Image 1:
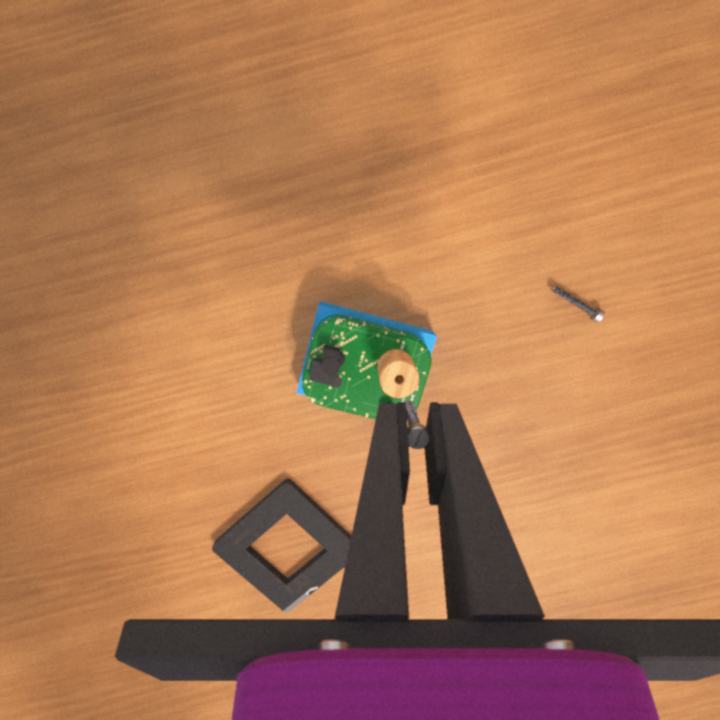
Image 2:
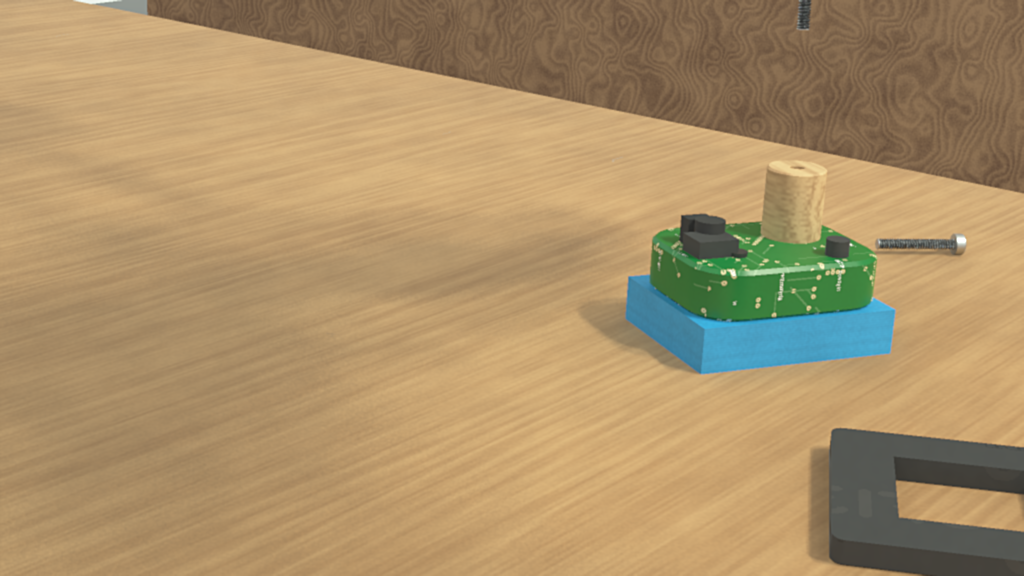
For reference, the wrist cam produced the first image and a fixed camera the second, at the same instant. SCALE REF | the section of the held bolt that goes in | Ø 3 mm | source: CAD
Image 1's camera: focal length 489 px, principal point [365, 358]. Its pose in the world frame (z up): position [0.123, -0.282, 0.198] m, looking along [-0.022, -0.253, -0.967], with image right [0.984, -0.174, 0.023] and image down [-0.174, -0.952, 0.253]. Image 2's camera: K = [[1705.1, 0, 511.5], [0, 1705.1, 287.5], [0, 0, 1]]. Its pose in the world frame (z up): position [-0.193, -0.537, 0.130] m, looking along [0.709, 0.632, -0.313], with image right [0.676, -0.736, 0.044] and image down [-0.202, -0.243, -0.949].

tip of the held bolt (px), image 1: [409, 404]
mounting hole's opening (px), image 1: [399, 379]
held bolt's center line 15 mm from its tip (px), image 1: [414, 424]
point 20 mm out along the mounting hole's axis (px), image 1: [405, 398]
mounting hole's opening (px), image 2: [797, 167]
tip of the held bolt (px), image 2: [803, 29]
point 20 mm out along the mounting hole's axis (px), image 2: [805, 79]
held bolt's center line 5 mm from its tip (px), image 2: [804, 6]
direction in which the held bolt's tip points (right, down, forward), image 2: [-0.02, 0.95, 0.32]
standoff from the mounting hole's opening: 30.9 mm
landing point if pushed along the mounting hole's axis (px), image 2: [789, 165]
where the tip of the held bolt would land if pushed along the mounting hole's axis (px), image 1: [399, 373]
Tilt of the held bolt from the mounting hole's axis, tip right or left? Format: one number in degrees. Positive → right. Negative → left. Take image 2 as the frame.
1
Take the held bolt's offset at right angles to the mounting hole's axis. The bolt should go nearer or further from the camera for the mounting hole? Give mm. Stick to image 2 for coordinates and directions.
Nearer, 1.3 mm.
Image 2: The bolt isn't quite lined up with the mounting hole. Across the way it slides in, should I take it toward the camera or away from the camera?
toward
